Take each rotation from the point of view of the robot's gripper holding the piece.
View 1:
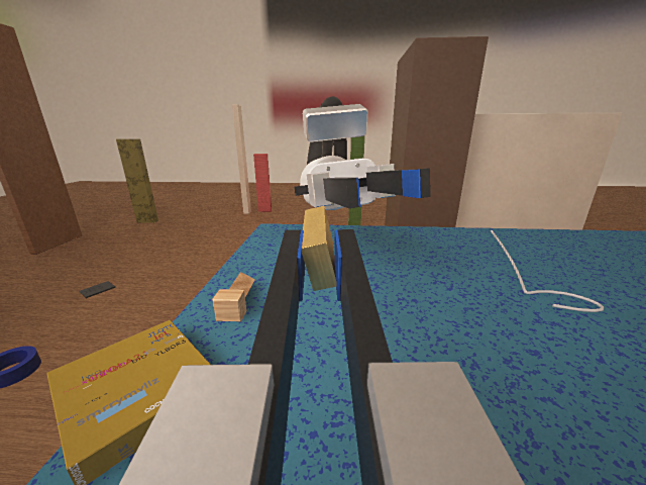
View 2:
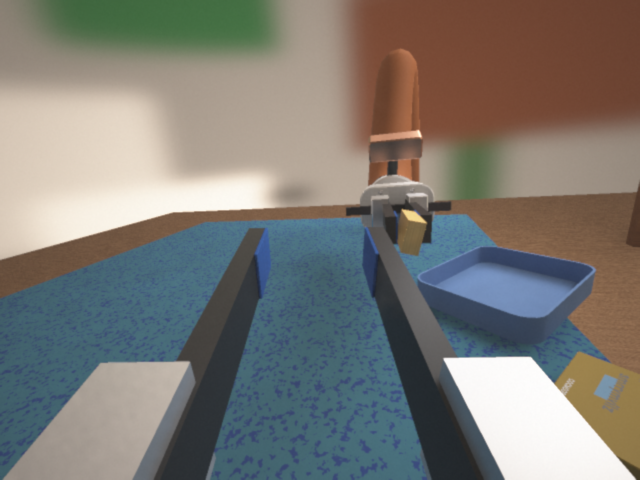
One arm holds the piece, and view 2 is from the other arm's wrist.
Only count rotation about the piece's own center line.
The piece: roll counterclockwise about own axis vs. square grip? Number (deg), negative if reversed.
13

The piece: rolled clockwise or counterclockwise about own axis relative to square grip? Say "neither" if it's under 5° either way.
counterclockwise
